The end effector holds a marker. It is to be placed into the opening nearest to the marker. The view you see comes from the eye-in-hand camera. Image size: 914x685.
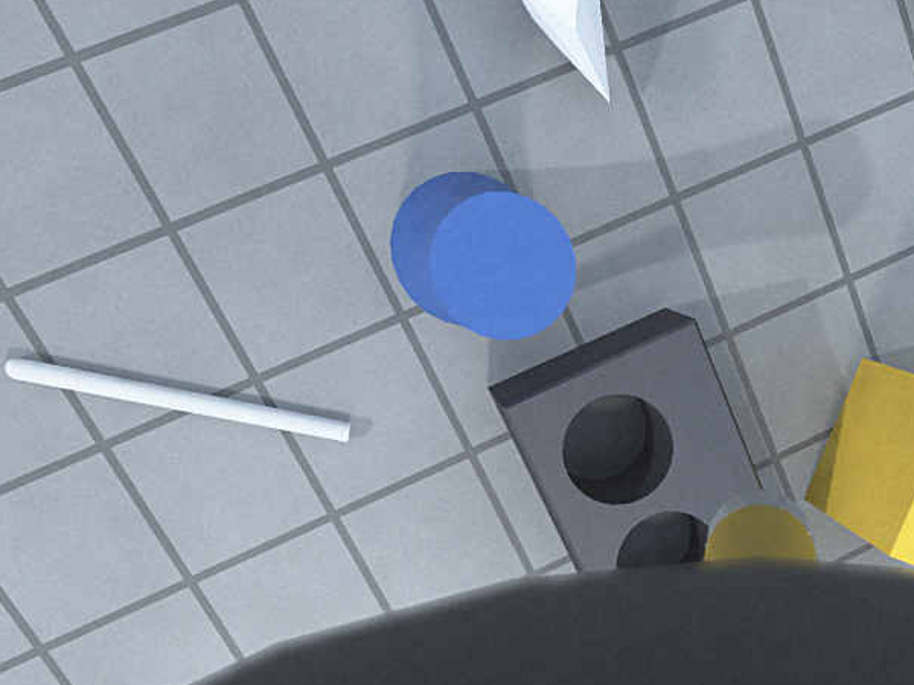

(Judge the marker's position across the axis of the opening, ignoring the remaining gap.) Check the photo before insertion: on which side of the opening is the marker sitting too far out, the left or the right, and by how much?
The right, 7.5 mm
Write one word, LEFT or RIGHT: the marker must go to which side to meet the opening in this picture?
LEFT
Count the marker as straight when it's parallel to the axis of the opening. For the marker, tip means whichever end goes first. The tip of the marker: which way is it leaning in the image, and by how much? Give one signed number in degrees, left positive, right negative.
-19°
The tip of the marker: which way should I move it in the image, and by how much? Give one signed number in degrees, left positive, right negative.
19°
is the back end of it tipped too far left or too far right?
left
